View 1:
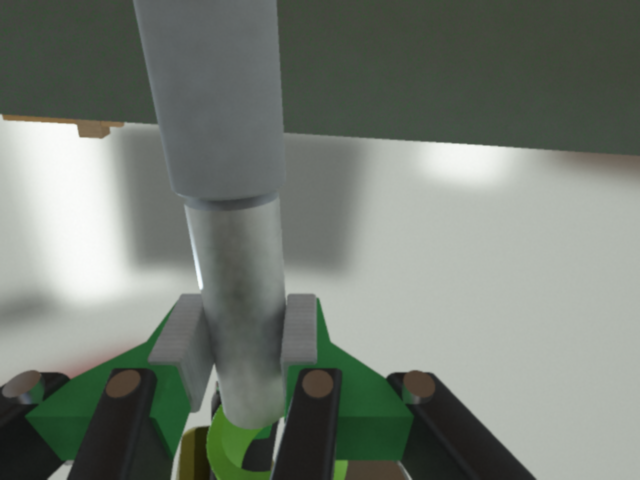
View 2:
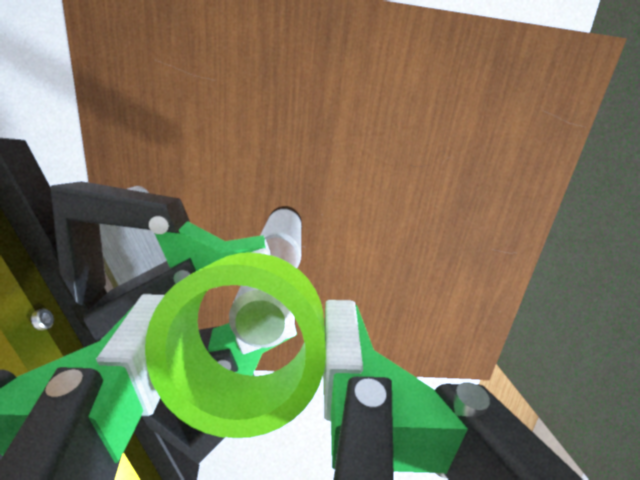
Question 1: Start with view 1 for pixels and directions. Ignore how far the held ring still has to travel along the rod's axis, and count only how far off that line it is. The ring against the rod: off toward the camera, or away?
toward the camera

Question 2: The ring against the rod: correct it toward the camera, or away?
away

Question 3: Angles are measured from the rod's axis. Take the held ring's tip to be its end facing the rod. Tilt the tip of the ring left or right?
Right

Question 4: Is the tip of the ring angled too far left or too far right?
Too far left

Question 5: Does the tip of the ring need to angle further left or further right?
Further right

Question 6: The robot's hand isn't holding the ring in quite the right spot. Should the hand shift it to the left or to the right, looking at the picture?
It should shift it to the left.

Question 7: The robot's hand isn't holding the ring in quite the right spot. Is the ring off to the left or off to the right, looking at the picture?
It's off to the right.

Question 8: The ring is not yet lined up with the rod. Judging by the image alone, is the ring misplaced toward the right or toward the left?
Toward the right
